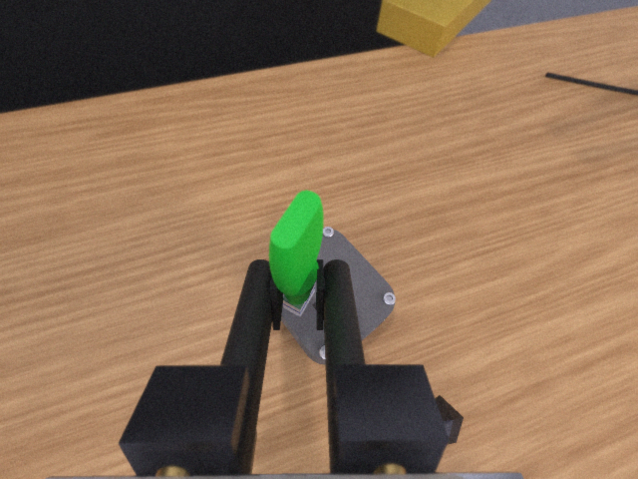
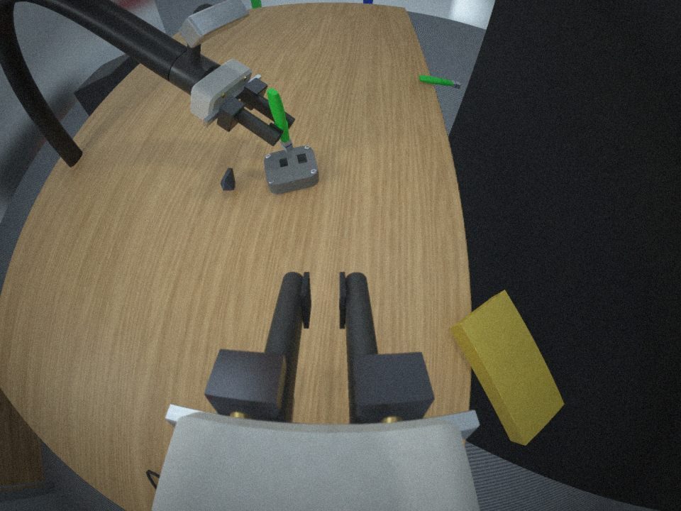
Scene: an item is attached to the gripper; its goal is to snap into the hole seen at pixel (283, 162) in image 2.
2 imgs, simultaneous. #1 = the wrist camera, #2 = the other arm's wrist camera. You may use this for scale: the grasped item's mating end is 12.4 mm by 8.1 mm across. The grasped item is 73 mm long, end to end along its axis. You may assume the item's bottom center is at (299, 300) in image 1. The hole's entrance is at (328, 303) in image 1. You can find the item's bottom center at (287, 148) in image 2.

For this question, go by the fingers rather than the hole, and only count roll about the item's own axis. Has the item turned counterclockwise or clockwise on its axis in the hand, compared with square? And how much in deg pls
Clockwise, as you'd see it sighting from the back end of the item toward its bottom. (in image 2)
Clockwise, 29 degrees

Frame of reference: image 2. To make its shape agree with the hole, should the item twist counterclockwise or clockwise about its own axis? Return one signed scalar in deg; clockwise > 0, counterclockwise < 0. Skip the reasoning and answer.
23

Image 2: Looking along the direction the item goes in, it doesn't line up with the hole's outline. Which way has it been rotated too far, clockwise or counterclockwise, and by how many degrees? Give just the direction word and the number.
counterclockwise 23

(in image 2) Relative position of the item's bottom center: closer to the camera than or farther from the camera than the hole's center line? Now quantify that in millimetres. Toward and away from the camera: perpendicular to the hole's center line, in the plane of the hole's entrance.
Farther, 11 mm

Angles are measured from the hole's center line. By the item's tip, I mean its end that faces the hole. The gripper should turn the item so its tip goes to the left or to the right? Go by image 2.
So the tip goes to the left.

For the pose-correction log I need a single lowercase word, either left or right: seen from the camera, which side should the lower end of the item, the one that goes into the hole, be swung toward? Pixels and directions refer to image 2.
left

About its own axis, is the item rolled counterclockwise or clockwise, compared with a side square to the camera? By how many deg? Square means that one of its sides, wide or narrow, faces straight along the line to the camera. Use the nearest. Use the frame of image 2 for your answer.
Unclear from this view: probably between 13 degrees counterclockwise and 43 degrees counterclockwise. I'd look again from closer, or from another side.

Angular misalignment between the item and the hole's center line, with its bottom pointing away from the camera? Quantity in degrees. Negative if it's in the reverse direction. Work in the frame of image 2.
-2

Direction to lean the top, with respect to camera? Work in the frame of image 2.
Toward the camera.

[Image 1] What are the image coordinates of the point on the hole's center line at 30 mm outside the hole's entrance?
(334, 280)

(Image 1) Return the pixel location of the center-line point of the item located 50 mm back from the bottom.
(297, 256)

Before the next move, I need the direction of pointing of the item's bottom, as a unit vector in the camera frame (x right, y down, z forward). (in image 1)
[-0.04, 0.42, 0.90]

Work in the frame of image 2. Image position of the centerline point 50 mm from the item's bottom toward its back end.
(277, 111)

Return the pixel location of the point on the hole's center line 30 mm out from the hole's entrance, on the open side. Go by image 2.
(278, 142)

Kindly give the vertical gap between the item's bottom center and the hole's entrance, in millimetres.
9 mm

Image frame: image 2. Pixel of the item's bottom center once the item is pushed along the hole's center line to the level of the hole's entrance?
(288, 154)

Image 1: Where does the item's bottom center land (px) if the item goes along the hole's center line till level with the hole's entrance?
(299, 306)
